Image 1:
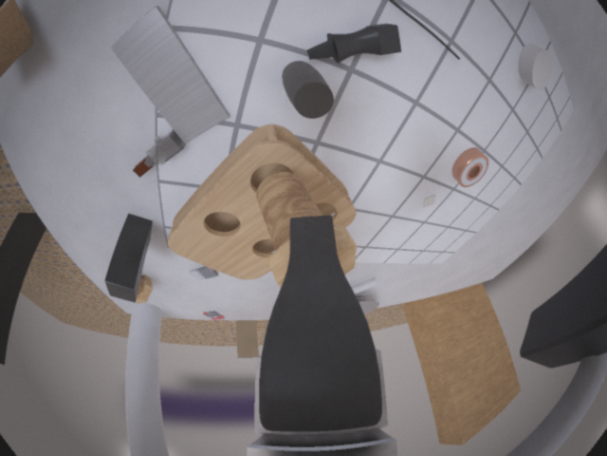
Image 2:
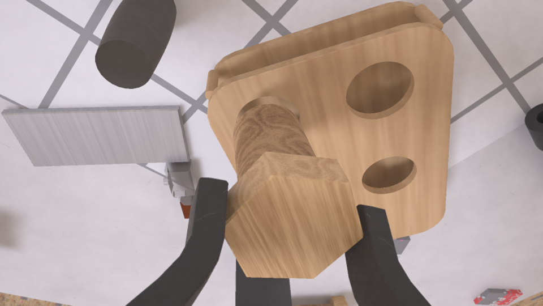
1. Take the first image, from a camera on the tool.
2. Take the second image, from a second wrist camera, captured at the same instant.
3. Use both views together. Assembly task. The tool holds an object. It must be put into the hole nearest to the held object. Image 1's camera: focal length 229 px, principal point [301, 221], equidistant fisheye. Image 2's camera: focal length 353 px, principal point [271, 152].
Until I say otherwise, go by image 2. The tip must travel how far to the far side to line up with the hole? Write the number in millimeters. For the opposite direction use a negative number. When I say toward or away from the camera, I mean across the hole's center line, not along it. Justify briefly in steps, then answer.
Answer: Image 2: tip at [267, 133], hole at [268, 123]
Image 1: tip at [278, 190], hole at [273, 181]
Let g be the gap along the axis, d the offset away from image 2's camera, and s the offset to the right in image 2
s ≈ -1.1 mm
In image 2 it looks 4.2 mm out along the axis: 0.62 g + 0.79 d = 4.2
In image 1 it looks 3.0 mm across the axis (right is positive): -0.89 d + 0.45 s = 3.0
Solving: g = 11.8 mm, d = -3.9 mm
So: +3.9

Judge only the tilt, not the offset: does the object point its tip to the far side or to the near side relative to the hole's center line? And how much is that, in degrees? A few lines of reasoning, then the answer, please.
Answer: If it were straight, the object would be seen about 40° from end-on
It's seen about 29° from end-on
Its back end leans 40 - 29 = 11° to the near side, so its tip points to the far side
So: 11° to the far side
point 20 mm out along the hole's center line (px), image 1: [275, 203]
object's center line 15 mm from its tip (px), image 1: [286, 206]
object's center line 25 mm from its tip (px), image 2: [276, 166]
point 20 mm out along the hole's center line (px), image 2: [271, 153]
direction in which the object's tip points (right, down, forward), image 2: [-0.14, -0.51, 0.85]
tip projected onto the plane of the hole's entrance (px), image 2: [265, 116]
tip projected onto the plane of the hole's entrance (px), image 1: [277, 178]

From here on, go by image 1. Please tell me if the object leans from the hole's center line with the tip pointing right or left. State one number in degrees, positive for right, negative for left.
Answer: -13

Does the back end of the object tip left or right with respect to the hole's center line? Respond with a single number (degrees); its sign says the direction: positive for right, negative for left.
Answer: +13

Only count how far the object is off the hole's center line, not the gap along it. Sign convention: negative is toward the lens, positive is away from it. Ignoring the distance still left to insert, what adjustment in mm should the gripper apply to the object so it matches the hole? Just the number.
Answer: 2.7

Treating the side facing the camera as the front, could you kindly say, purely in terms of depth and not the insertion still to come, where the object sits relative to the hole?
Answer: In front of it
